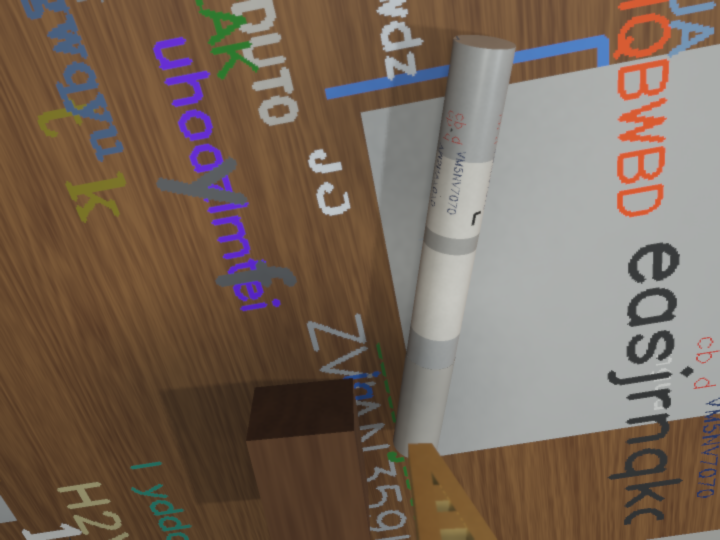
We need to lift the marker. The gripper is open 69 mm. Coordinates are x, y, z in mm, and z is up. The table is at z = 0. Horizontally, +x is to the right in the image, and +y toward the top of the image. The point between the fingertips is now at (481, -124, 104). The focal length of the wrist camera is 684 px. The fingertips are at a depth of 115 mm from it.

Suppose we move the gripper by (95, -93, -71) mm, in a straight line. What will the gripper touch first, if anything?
Nothing

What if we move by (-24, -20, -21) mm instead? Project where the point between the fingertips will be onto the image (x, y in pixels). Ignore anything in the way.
(115, 458)

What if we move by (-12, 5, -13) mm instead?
(143, 391)
